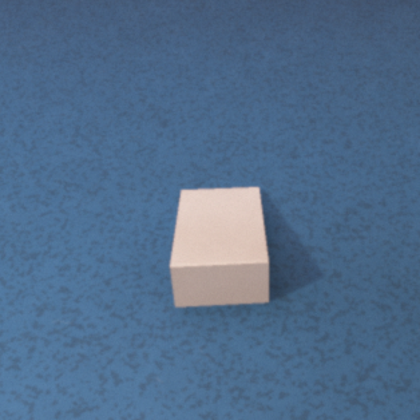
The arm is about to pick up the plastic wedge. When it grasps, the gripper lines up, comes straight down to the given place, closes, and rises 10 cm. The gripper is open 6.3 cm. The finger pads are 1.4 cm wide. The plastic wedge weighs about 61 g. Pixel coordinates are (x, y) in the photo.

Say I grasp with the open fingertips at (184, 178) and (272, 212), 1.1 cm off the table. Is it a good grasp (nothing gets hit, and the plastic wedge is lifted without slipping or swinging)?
No.
